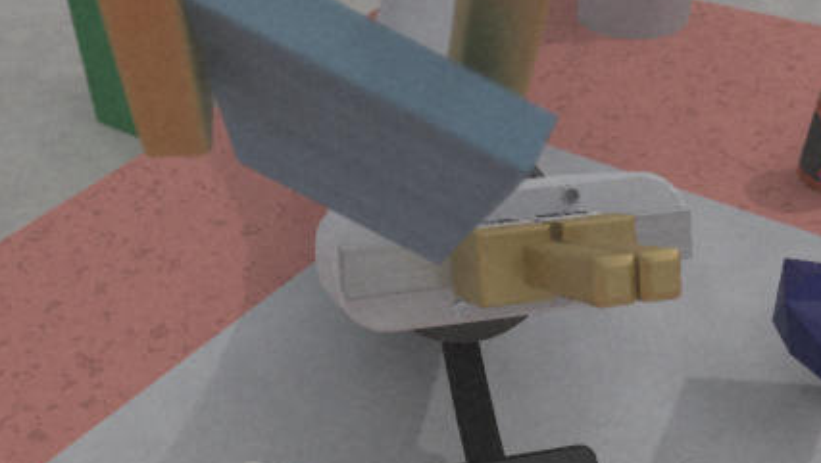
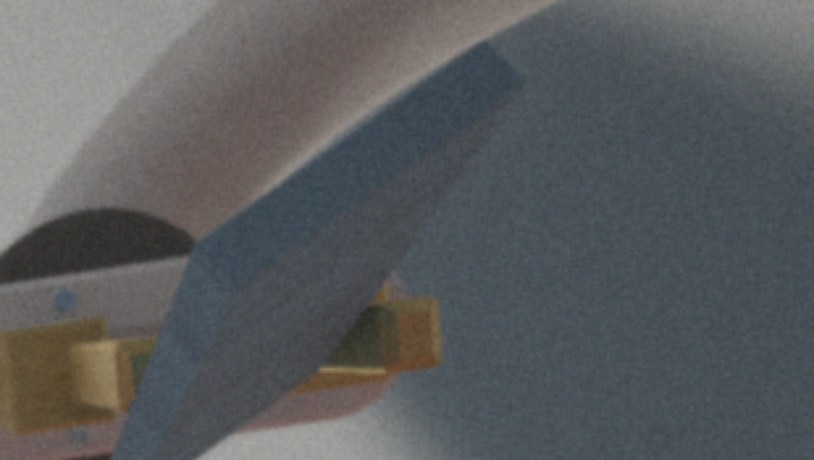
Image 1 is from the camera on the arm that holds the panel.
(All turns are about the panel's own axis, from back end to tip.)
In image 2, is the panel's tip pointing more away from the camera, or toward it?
toward
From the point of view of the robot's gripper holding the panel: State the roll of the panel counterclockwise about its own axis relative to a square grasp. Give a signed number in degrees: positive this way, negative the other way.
-28
